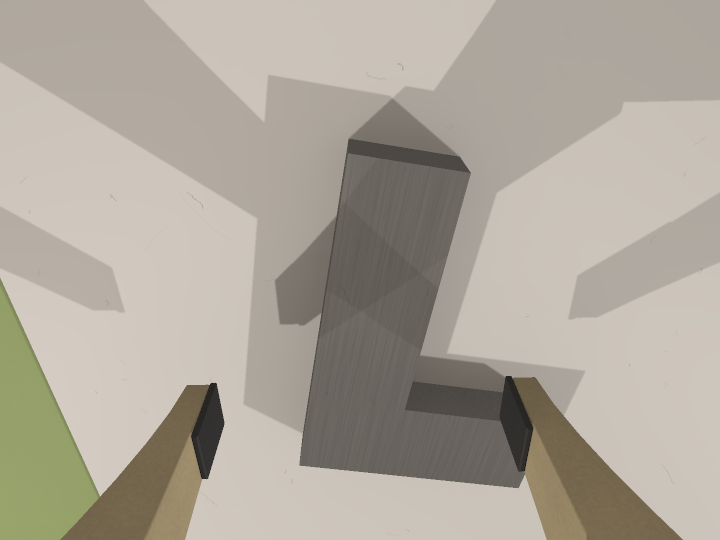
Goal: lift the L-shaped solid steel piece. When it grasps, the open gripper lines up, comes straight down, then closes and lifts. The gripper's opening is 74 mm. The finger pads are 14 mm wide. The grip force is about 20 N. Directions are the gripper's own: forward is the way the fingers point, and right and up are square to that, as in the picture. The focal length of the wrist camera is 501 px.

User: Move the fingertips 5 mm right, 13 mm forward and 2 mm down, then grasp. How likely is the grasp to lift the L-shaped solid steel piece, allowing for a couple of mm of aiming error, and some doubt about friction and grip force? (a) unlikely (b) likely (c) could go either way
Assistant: b

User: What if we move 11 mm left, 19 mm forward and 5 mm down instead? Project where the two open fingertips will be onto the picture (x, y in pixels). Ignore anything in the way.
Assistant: (202, 372) and (447, 366)
